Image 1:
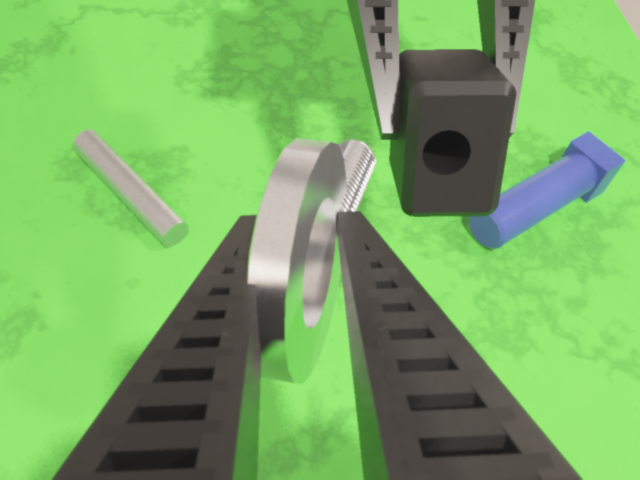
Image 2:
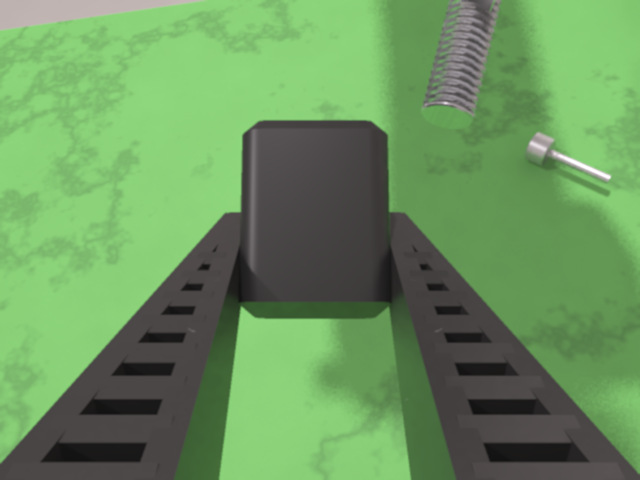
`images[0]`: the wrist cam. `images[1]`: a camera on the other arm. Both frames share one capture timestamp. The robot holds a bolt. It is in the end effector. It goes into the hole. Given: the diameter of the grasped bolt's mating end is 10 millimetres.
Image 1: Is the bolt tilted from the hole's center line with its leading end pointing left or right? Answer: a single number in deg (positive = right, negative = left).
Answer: 15

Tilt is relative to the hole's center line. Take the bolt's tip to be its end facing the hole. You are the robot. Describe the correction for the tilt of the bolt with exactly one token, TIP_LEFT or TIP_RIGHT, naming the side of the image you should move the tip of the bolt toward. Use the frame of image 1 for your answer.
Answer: TIP_LEFT

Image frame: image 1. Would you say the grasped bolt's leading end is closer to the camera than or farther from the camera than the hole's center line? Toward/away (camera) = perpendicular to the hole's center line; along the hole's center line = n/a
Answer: Closer

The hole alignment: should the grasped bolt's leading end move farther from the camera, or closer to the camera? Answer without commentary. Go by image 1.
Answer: Farther

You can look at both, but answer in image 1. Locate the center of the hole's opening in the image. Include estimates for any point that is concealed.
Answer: [446, 153]

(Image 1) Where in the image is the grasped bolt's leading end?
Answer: [354, 159]

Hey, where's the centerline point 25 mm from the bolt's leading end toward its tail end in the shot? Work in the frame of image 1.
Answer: [326, 214]

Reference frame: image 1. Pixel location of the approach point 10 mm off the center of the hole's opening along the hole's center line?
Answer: [454, 171]

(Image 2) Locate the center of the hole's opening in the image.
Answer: [329, 148]

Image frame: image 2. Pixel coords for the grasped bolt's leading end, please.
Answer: [446, 117]

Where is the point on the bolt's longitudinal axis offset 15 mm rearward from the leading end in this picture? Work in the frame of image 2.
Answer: [463, 46]

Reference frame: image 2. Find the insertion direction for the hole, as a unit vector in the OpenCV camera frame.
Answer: [0.00, 0.98, -0.19]

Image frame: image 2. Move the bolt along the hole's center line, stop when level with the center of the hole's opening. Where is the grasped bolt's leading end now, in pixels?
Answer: [447, 146]

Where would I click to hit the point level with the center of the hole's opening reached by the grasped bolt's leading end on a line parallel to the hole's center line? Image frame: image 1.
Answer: [352, 149]
